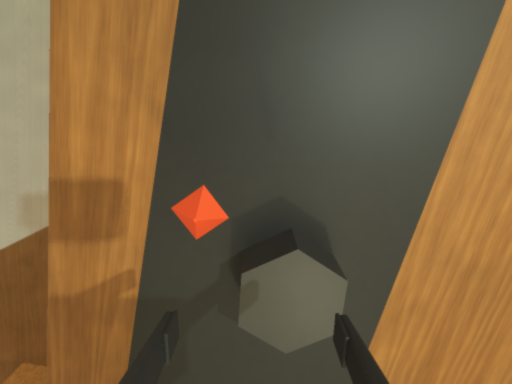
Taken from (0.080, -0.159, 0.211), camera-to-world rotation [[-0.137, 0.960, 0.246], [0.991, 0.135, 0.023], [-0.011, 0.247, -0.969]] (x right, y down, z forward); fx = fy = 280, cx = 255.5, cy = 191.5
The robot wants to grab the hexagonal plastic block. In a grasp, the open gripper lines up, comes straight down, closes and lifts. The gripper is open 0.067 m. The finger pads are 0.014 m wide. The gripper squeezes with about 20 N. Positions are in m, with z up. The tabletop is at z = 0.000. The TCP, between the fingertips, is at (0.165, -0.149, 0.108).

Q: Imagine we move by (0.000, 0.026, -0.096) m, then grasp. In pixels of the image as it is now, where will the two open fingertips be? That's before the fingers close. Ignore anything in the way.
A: (247, 239) and (334, 241)

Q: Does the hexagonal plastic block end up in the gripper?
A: No
